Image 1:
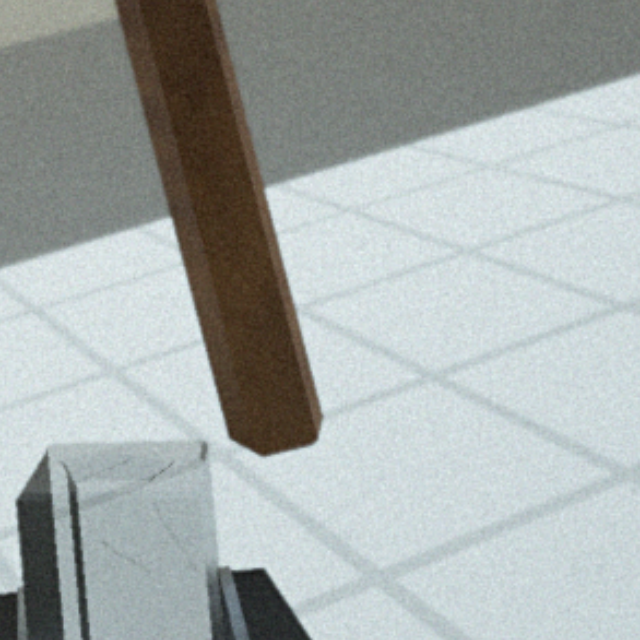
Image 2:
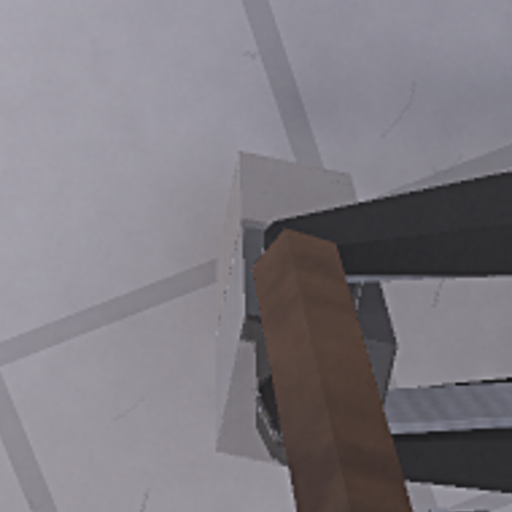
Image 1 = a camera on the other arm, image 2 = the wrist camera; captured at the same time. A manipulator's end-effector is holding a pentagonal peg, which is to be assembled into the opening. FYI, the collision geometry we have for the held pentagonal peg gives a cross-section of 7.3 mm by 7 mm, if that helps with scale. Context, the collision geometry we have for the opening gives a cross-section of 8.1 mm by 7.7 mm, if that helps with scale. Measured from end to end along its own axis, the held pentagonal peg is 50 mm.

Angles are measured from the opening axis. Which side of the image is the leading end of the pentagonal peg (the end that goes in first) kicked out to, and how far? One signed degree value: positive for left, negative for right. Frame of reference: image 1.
-9°
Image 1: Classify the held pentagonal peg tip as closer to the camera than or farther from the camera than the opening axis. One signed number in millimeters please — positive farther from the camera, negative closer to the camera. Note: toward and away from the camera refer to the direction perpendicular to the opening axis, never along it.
2.4
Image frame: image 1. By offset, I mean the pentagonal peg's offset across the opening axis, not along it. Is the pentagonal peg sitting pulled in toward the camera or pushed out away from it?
Pushed out away from the camera, 2.4 mm.
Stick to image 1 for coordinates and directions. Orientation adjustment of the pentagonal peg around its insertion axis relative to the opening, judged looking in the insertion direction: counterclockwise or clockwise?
clockwise
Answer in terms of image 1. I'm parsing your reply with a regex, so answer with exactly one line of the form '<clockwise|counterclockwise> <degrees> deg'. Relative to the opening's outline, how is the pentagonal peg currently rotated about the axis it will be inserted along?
counterclockwise 10 deg
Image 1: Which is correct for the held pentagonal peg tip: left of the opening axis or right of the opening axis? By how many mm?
right, 12.3 mm
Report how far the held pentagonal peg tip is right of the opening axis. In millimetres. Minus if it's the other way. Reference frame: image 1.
12.3
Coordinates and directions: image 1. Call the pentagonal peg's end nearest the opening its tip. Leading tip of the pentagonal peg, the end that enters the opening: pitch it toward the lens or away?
Toward the lens
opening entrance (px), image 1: (116, 464)
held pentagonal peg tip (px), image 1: (280, 439)
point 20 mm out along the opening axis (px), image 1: (92, 197)
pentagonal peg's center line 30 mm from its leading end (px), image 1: (180, 53)
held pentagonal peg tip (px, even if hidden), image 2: (296, 263)
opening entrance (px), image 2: (306, 401)
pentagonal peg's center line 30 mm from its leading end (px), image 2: (351, 494)
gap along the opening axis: 0.7 mm
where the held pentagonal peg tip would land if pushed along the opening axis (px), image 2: (296, 261)
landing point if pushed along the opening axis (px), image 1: (281, 448)
